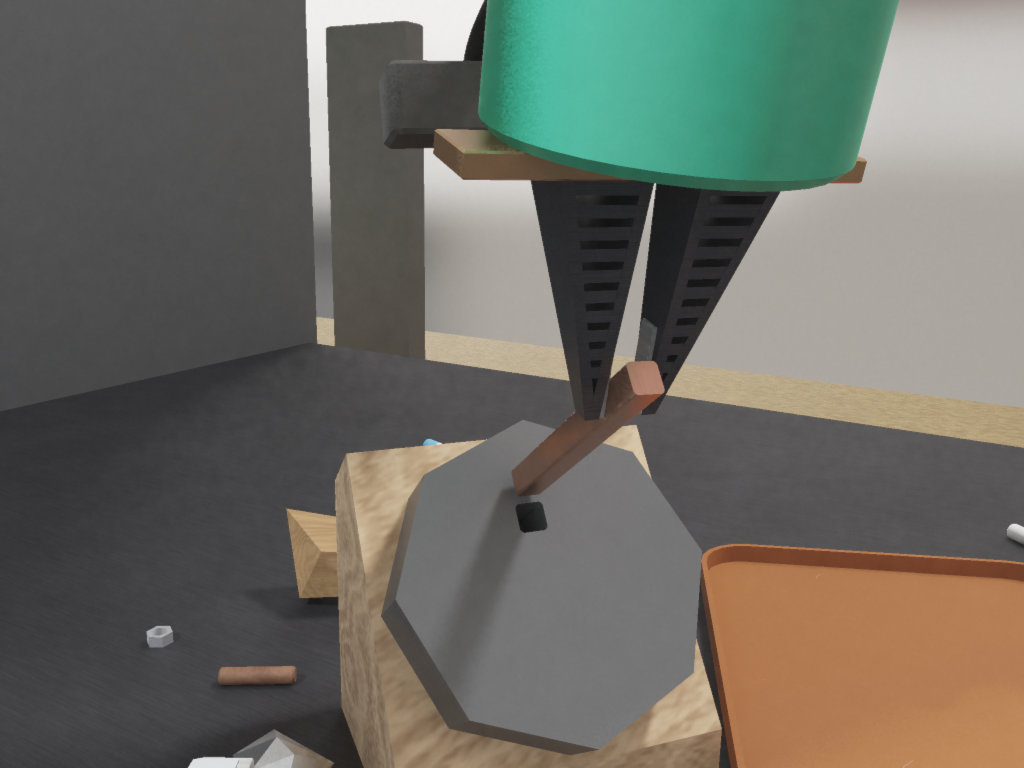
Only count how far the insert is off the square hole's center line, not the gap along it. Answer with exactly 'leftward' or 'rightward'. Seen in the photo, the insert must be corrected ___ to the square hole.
rightward

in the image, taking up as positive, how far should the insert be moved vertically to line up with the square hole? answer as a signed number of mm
-10.3 mm

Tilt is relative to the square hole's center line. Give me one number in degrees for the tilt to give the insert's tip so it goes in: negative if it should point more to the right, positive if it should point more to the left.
-4°

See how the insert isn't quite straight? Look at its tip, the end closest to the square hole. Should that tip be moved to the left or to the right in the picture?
Right

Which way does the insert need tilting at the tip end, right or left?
Right
